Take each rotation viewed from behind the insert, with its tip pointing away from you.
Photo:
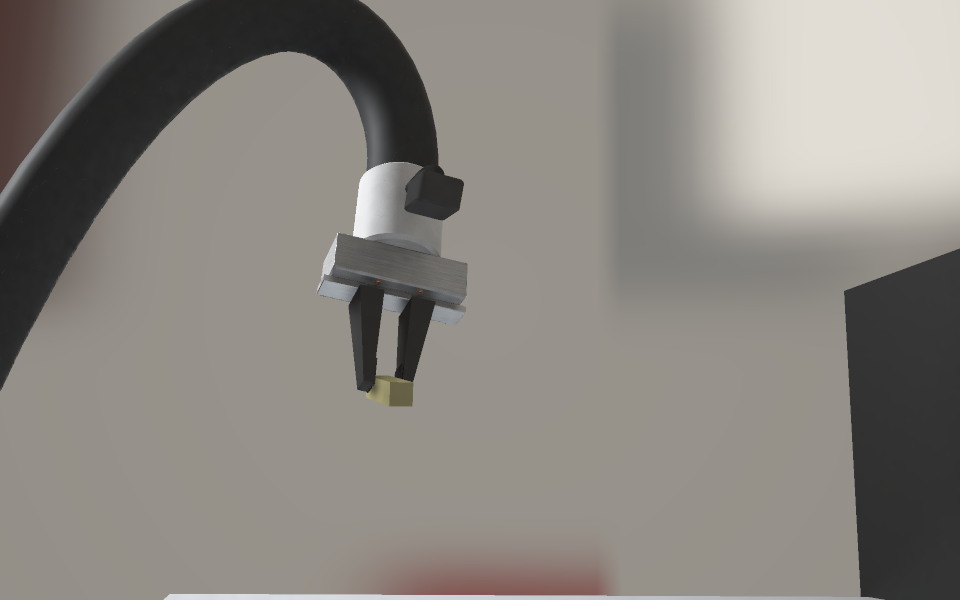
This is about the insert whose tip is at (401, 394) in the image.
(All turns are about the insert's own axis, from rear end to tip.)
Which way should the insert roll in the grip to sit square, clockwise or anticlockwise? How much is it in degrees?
anticlockwise, 10.4 deg
